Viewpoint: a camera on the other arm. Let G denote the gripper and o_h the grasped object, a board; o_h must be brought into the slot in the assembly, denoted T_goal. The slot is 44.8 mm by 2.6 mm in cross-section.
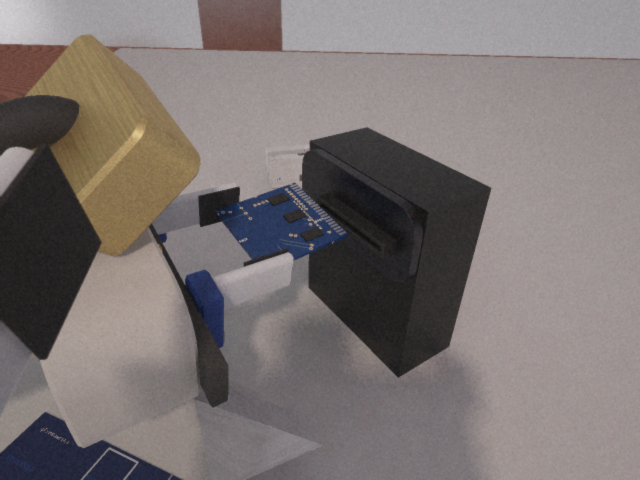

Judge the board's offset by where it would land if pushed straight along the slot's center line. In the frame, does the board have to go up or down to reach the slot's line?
It has to go down in the frame.

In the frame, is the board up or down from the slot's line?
It's up from the line in the frame.

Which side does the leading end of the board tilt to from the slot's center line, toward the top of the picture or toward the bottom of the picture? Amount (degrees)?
3° up

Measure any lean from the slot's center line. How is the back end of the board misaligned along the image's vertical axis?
Tilted down

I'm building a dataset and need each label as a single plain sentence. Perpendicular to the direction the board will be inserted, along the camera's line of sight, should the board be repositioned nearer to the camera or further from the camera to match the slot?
It should be repositioned nearer to the camera.

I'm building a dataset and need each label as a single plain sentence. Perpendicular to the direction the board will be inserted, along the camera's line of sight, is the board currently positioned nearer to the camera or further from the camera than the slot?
It is positioned further from the camera.

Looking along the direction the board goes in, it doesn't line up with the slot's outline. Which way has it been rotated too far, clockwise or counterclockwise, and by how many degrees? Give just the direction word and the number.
clockwise 10
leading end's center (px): [320, 207]
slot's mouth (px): [347, 225]
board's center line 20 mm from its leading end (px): [284, 222]
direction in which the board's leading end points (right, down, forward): [0.81, -0.36, 0.47]
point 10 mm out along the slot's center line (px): [328, 232]
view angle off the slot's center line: 58°
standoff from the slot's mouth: 1.8 mm
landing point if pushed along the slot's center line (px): [323, 206]
